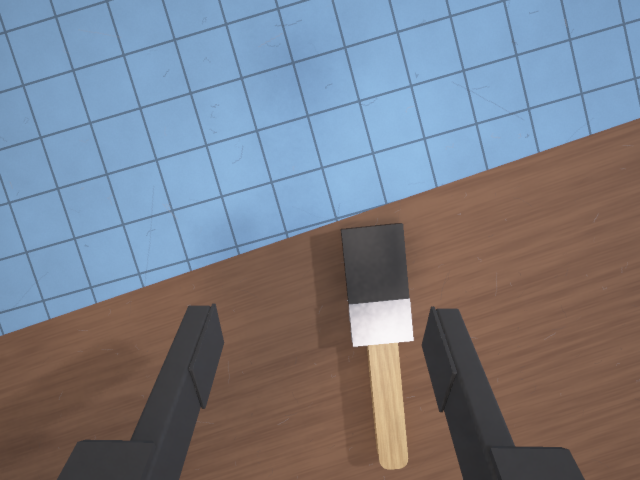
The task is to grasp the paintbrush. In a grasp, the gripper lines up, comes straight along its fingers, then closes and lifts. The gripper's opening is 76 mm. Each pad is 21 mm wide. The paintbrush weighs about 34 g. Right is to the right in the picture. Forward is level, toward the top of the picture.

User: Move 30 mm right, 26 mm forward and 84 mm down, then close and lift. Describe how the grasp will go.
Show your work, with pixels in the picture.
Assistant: Open fingertips: (310, 237) and (439, 238)
Their height above the table: 12 mm
Way in: clear.
The fingers overlap it by 6 mm from their tips.
Width at the pads: 37 mm
Once gripped, the pads press on it about 10° from head-on.
Weight: about 34 g
Center of mass: (380, 332)
The pads can hold that.
Answer: It's held firmly, and lifts cleanly.
